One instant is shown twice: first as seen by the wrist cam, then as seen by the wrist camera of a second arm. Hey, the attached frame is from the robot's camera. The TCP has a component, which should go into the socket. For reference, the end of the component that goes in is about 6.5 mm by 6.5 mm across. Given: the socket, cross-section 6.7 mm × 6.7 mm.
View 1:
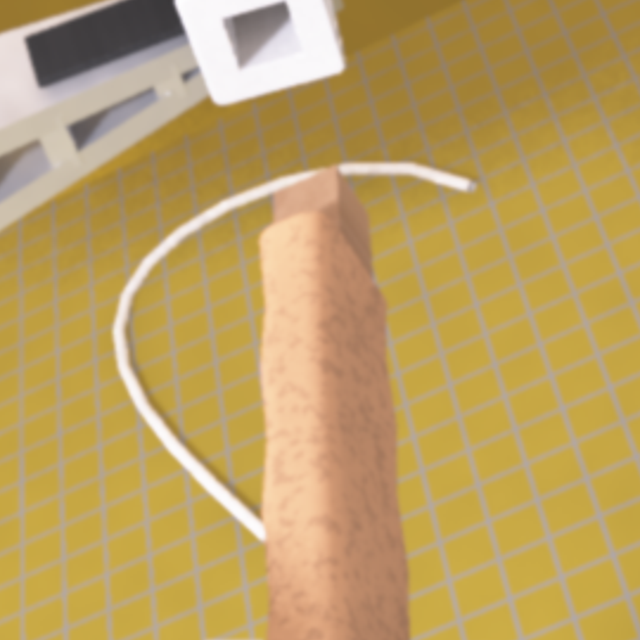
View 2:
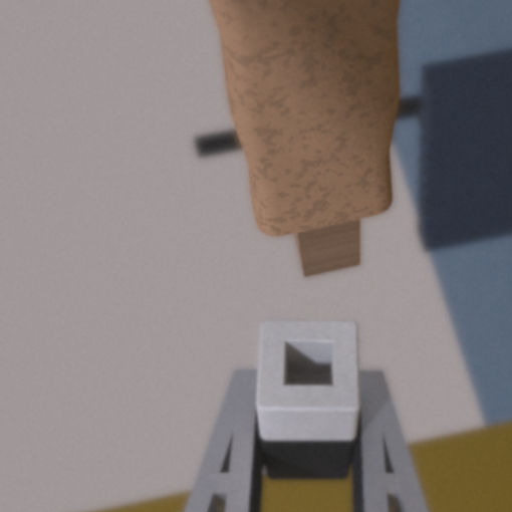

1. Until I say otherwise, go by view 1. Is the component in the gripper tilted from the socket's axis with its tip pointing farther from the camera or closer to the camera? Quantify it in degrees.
3.1° farther

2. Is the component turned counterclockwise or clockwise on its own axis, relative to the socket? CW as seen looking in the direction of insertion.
Counterclockwise

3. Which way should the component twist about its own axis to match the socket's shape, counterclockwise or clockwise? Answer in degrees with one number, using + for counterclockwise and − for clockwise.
-13.2

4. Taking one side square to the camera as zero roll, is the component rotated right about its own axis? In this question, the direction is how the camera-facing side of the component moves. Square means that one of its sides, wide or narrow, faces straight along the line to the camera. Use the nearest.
No

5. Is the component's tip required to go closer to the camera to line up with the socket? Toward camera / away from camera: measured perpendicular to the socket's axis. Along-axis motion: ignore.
Yes

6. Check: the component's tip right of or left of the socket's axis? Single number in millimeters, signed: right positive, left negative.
2.5

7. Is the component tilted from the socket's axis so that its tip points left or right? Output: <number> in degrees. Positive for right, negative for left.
5.4
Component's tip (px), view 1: [321, 201]
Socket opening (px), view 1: [263, 36]
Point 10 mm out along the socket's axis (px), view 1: [274, 97]
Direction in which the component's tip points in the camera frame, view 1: [-0.07, -0.72, 0.69]
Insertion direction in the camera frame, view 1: [-0.16, -0.74, 0.65]
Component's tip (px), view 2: [325, 248]
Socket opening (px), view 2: [309, 362]
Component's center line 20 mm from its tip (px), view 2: [317, 138]
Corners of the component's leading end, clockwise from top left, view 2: [292, 231], [346, 219], [360, 266], [304, 279]
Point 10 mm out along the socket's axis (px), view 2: [309, 327]
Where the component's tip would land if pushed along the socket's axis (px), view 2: [321, 347]
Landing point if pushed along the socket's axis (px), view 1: [290, 43]
